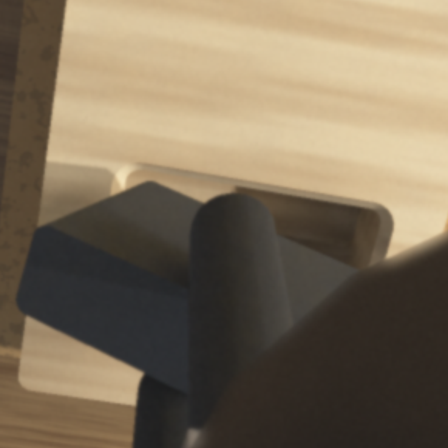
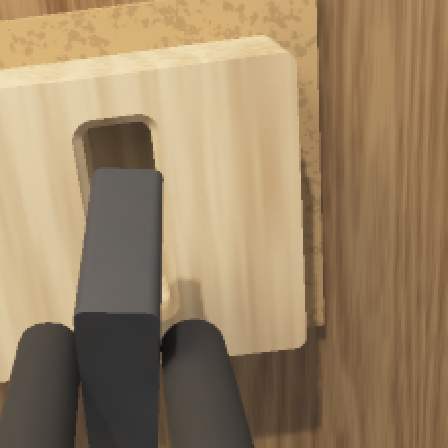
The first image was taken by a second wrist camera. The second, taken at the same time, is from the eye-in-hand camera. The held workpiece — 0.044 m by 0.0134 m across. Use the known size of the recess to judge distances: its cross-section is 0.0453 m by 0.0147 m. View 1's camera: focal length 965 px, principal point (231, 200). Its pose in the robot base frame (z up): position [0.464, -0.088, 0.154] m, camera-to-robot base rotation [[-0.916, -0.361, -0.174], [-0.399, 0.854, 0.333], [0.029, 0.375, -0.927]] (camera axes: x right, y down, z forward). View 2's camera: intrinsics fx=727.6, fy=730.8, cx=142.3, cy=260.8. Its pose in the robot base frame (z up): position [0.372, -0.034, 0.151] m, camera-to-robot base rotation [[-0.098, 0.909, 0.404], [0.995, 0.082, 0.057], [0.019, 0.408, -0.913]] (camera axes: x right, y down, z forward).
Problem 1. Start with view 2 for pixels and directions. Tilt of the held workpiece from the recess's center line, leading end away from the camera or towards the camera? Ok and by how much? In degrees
22.7° towards
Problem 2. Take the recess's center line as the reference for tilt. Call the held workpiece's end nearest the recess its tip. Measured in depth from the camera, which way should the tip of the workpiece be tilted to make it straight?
Away from the camera
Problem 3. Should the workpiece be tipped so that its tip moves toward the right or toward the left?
Its tip should move toward the left.
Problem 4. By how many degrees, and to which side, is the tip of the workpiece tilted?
3.0° to the right
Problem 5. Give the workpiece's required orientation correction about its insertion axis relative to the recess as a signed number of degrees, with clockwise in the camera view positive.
-6.7°
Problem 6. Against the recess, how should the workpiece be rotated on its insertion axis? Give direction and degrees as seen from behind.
Anticlockwise 6.7°
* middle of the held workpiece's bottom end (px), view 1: (250, 266)
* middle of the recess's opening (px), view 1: (249, 232)
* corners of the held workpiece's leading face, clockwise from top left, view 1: (143, 176), (393, 284), (362, 359), (120, 249)
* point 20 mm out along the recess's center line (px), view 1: (255, 284)
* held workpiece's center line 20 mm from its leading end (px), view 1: (207, 302)
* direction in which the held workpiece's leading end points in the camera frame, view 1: [0.32, -0.19, 0.93]
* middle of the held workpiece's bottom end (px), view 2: (130, 252)
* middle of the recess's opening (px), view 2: (128, 226)
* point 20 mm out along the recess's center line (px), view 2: (128, 264)
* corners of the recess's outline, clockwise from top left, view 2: (80, 130), (149, 122), (172, 312), (110, 320)
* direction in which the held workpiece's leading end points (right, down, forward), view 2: [0.04, -0.73, 0.69]
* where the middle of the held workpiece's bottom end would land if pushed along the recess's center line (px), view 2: (129, 228)
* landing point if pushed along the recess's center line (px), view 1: (247, 232)
